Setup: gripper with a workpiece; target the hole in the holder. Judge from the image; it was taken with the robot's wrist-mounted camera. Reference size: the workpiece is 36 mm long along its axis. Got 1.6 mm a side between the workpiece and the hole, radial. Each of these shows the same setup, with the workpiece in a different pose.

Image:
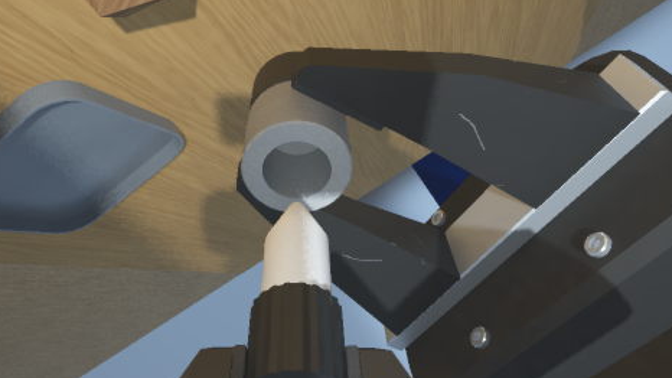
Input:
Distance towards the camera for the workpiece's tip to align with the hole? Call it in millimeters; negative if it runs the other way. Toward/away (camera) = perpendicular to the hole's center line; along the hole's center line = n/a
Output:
0.0

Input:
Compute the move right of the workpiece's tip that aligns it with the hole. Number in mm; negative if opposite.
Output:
-0.1

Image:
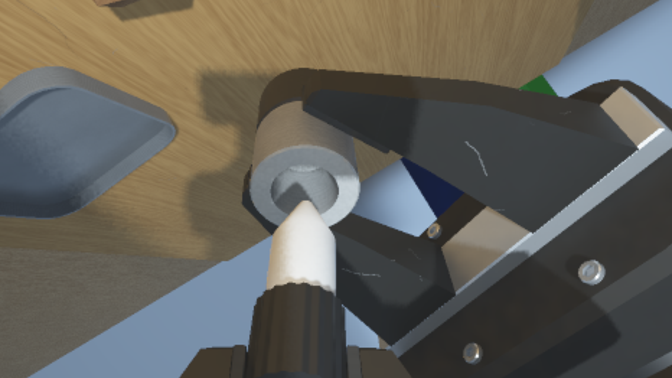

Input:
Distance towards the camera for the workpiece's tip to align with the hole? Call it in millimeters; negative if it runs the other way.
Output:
-4.9

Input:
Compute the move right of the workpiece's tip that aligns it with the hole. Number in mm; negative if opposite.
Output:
-0.2

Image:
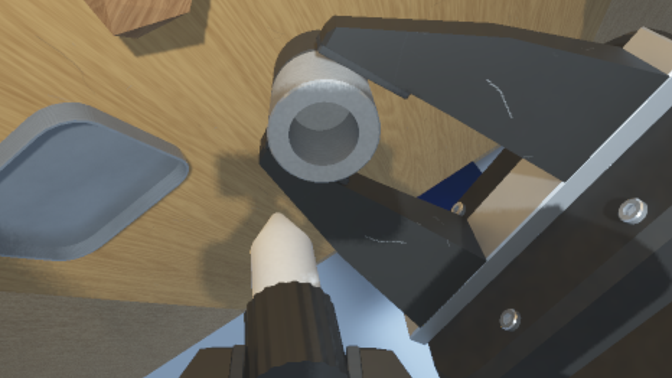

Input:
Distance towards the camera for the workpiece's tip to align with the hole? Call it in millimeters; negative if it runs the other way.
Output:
9.6

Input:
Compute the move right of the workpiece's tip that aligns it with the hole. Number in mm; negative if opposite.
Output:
8.7

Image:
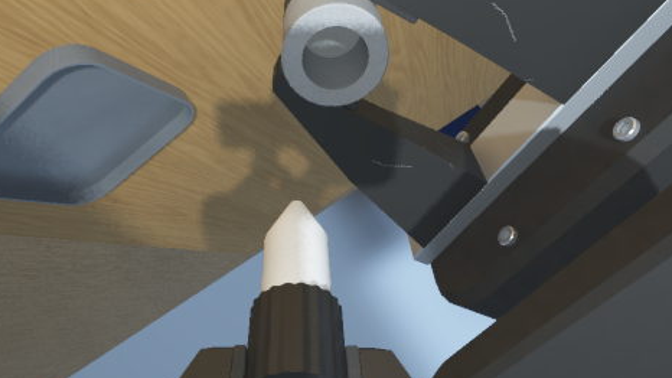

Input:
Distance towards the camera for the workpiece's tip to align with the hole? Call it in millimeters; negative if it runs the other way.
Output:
13.6

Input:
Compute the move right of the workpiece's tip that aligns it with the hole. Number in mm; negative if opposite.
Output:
8.7
